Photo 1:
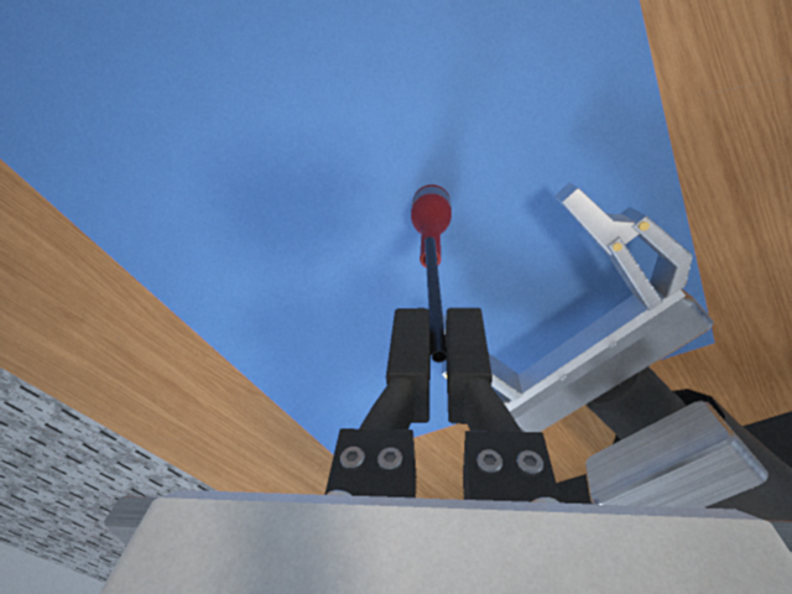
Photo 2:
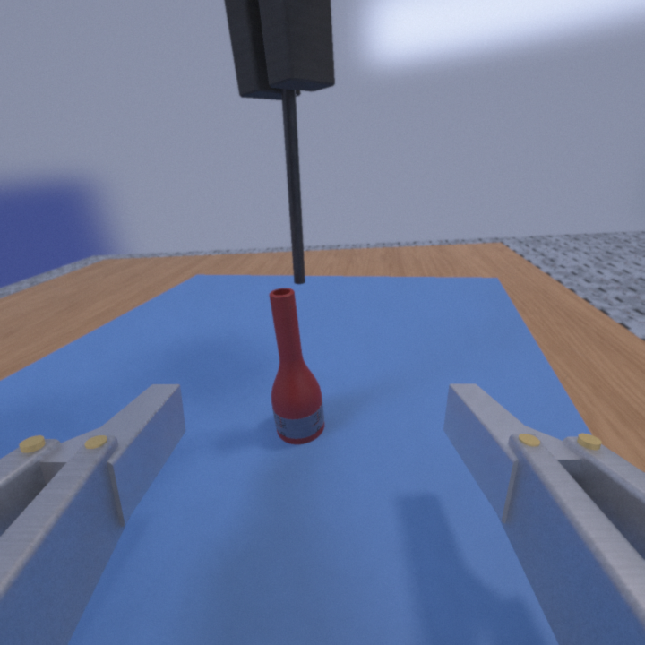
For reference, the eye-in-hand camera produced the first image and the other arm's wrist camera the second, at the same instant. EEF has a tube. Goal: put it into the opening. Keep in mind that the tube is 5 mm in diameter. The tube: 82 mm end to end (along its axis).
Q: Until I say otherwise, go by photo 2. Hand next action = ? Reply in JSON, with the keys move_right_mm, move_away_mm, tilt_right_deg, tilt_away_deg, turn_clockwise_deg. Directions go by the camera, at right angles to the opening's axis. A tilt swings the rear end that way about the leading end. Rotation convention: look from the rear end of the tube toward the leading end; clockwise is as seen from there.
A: {"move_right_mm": -8.1, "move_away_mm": -6.7, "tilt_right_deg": -3, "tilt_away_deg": 1, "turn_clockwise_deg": 0}
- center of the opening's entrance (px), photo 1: (430, 259)
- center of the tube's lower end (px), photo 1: (429, 241)
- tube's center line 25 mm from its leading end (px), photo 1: (431, 266)
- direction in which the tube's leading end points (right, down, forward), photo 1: [0.03, -0.56, 0.83]
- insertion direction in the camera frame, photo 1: [0.07, -0.59, 0.81]
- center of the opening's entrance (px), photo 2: (281, 292)
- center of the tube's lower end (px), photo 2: (299, 282)
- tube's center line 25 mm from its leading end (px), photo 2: (296, 223)
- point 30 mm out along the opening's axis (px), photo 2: (270, 217)
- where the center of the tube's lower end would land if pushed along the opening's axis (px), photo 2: (299, 284)
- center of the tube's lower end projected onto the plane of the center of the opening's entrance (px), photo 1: (429, 240)
